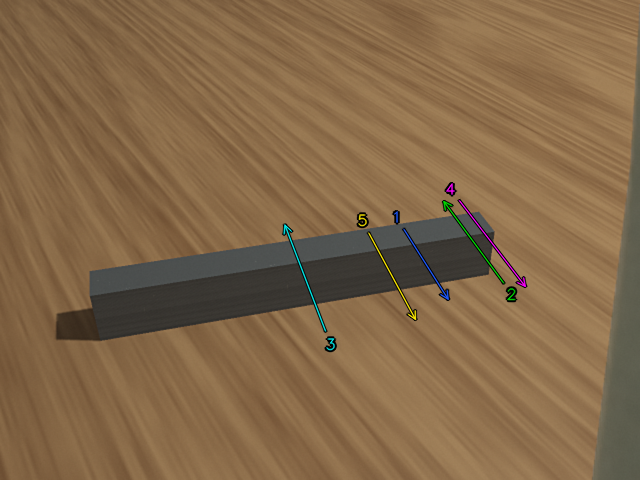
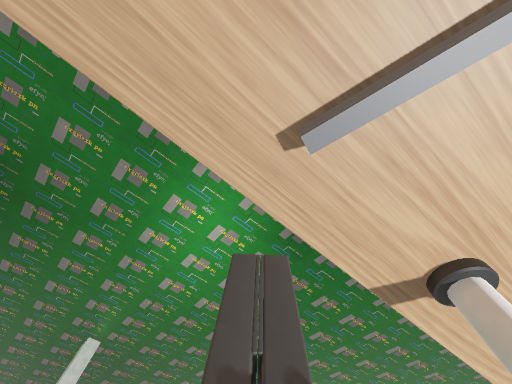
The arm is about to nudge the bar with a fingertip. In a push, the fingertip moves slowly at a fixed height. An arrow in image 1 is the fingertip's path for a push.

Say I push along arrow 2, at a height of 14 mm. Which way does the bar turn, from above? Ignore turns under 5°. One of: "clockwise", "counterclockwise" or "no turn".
counterclockwise
